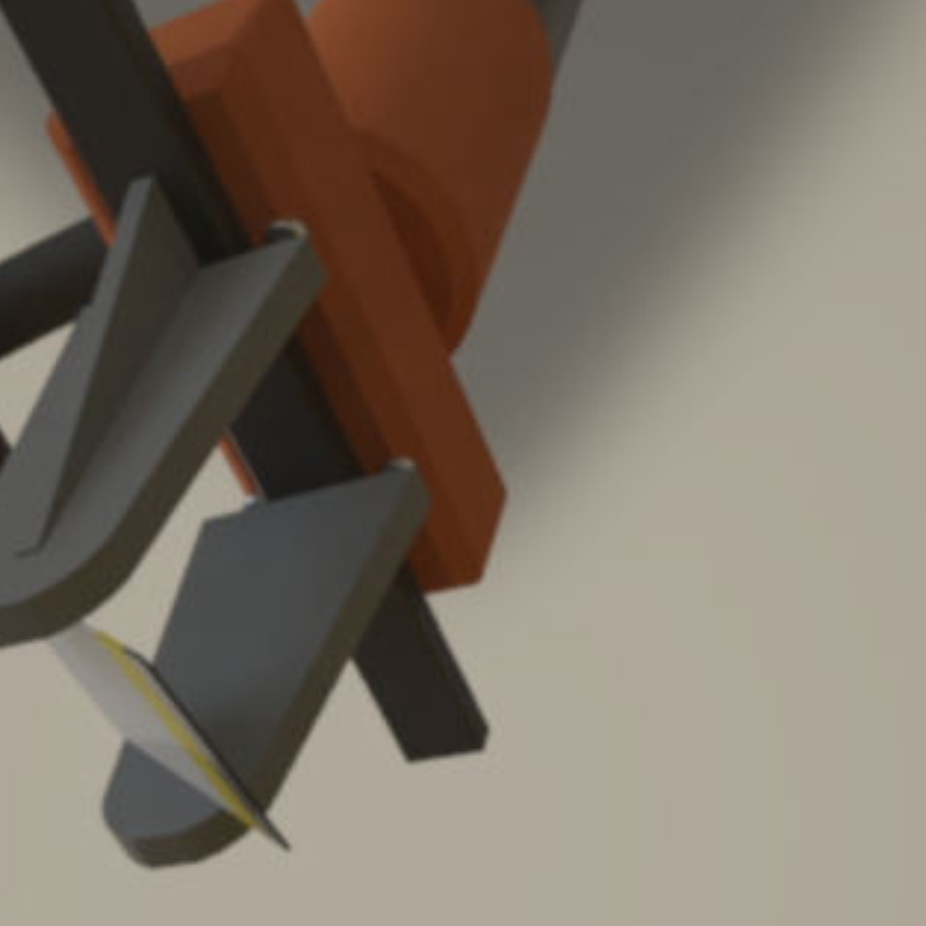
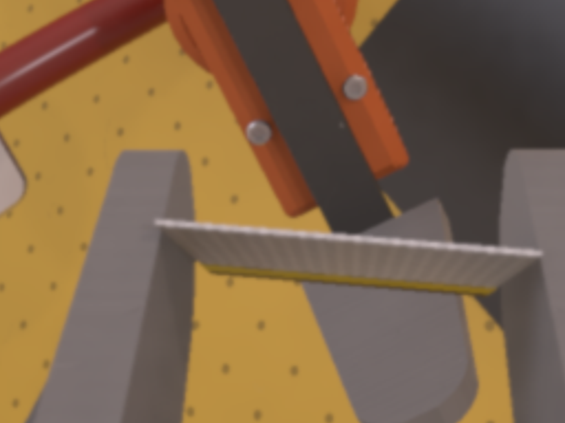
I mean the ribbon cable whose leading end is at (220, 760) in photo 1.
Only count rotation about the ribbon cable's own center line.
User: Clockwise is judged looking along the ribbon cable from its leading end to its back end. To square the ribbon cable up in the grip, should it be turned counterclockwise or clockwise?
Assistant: Clockwise
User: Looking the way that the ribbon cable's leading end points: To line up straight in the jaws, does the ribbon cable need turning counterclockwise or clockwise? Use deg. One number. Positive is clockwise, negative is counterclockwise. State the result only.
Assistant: -5
